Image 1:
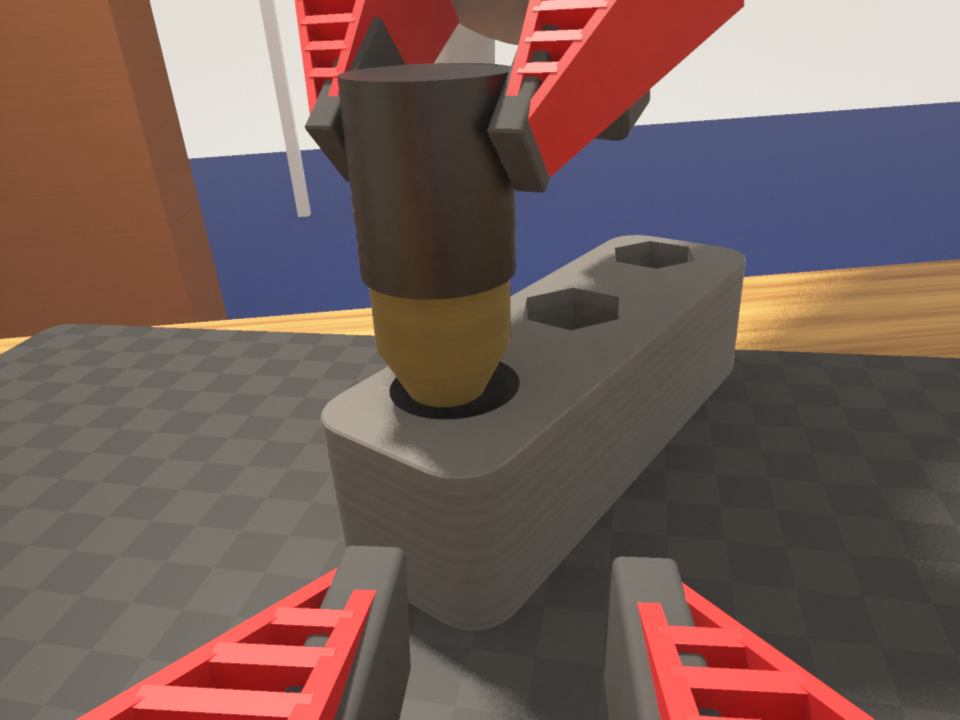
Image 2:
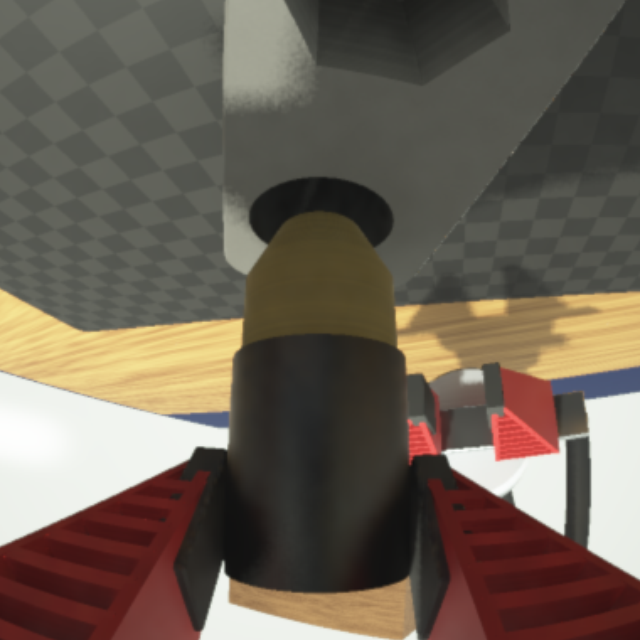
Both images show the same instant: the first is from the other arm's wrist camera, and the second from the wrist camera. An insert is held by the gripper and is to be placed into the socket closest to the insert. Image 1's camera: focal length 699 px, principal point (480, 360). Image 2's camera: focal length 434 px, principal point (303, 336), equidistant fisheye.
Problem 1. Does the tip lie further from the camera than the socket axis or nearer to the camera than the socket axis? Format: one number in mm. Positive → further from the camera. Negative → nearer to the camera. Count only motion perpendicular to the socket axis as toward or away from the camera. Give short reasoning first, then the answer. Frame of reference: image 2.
Image 2: tip at (319, 235), socket at (321, 223)
Image 1: tip at (446, 387), socket at (454, 384)
Let g be the gap along the axis, d the offset away from image 2's camera, and s the offset to the right in image 2
s ≈ -0.2 mm
In image 2 it looks 2.7 mm out along the axis: 0.82 g + 0.57 d = 2.7
In image 1 it looks -0.4 mm out along the axis: 0.87 g - 0.41 d - 0.26 s = -0.4
Solving: g = 1.0 mm, d = 3.3 mm
Answer: 3.3

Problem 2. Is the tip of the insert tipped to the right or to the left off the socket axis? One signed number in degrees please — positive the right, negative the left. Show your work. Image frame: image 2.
Tip at (319, 235)
50 mm back along its center line: (318, 464)
If it were straight, that would be at (311, 463)
The difference has a component of 7.2 px to the right
At about 5.28 px/mm, that's 7.2 / 5.28 = 1.4 mm
Its back end leans asin(1.4 / 50) = 2° that way, so its tip points to the left
Answer: -2
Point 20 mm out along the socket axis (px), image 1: (448, 309)
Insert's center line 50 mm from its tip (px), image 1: (433, 179)
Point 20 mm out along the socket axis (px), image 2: (318, 306)
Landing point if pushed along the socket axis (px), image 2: (319, 231)
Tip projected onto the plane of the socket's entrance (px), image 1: (446, 390)

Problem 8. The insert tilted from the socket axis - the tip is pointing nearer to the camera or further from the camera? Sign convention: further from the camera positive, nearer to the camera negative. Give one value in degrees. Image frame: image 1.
1

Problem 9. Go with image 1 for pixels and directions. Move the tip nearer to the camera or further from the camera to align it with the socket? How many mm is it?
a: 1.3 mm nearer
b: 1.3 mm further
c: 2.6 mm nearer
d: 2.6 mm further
d

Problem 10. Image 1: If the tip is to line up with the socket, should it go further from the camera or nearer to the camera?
Further
